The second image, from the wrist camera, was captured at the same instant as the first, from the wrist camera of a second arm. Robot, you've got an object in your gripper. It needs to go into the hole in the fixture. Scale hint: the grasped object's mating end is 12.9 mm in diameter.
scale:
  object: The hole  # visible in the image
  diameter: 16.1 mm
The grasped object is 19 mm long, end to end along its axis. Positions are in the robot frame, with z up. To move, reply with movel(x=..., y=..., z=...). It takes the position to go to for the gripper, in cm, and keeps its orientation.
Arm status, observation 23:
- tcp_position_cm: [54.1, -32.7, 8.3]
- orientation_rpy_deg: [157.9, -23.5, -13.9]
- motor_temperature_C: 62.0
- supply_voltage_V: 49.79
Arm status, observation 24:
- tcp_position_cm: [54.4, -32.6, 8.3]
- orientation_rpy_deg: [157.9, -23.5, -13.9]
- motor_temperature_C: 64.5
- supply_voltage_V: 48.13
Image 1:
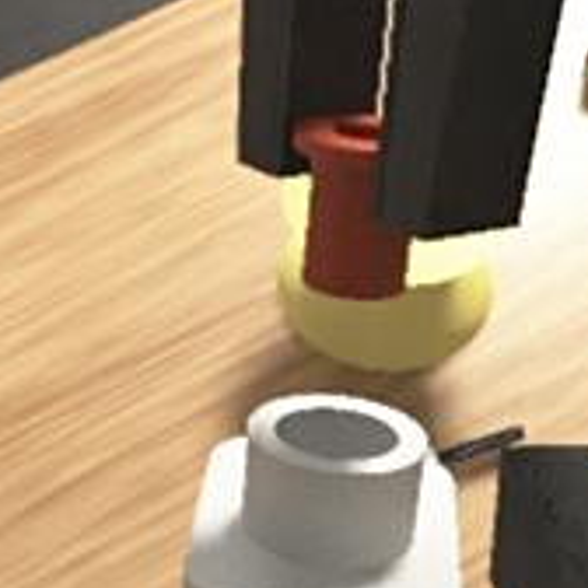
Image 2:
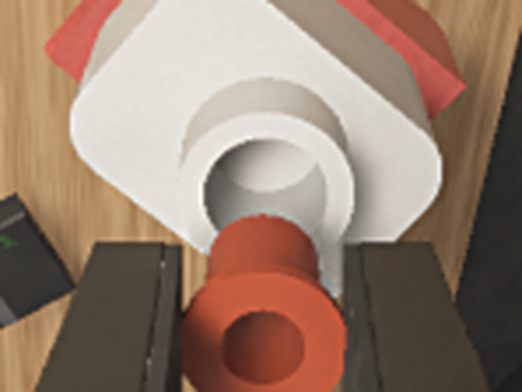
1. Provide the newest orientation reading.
[157.9, -23.5, -13.9]
